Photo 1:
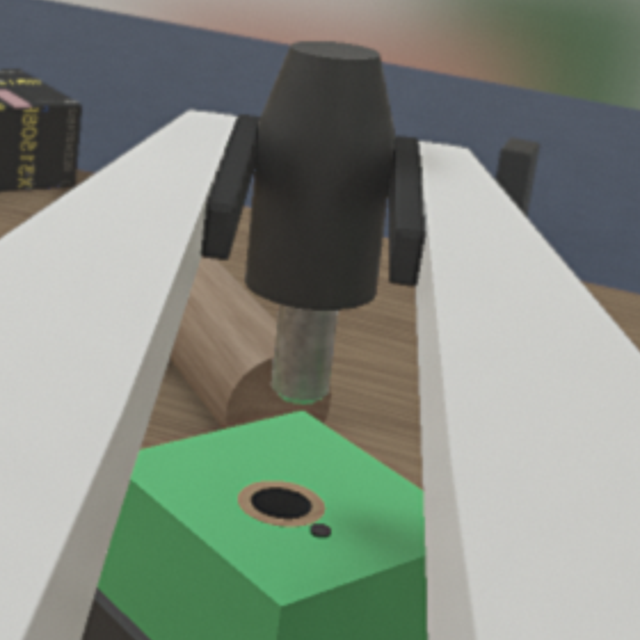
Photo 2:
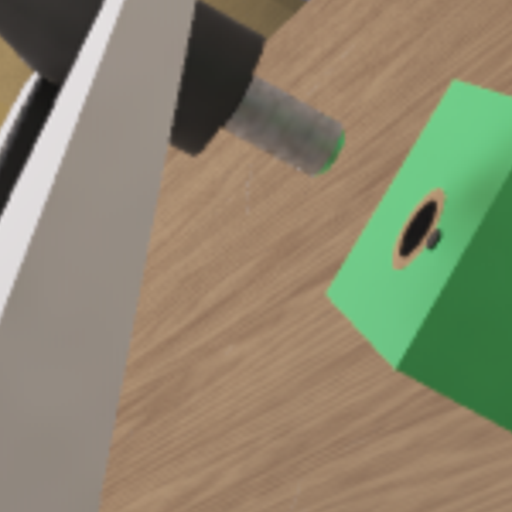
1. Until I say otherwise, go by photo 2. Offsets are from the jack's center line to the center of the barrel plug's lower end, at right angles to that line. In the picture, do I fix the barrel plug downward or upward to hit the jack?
Fix it downward in the picture.

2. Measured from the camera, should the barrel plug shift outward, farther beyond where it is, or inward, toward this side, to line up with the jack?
Inward

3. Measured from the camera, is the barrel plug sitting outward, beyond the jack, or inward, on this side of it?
Outward
